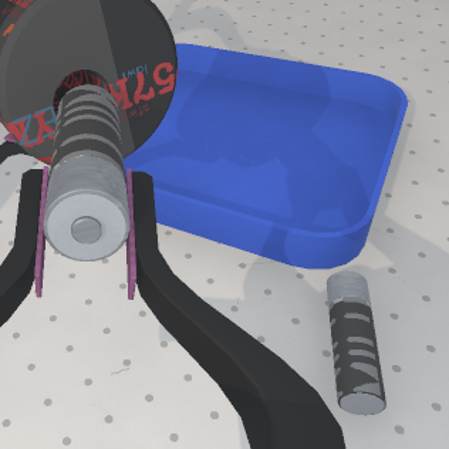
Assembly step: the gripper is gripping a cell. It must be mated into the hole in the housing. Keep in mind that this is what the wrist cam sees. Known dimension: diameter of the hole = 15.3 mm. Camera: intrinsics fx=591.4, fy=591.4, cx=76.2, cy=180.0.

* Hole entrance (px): (82, 100)
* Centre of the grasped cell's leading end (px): (87, 112)
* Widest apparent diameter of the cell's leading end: 60 px
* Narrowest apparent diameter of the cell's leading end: 55 px
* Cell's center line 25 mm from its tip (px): (87, 159)
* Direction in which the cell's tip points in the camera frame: [0.02, -0.48, 0.88]
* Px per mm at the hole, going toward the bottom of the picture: 3.9
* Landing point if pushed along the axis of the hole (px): (77, 105)
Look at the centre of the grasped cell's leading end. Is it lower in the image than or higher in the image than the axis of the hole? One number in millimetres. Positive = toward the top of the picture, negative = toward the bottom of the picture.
-1
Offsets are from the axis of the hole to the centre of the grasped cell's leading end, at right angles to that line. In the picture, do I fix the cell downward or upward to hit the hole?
Fix it upward in the picture.
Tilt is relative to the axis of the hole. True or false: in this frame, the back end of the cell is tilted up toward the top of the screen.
False
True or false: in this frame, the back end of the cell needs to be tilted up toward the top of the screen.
True
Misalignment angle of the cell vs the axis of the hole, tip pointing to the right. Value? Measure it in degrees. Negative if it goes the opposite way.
+22
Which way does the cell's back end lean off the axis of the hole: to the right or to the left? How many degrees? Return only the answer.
22° left
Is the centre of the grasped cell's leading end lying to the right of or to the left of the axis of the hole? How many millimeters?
1 mm left
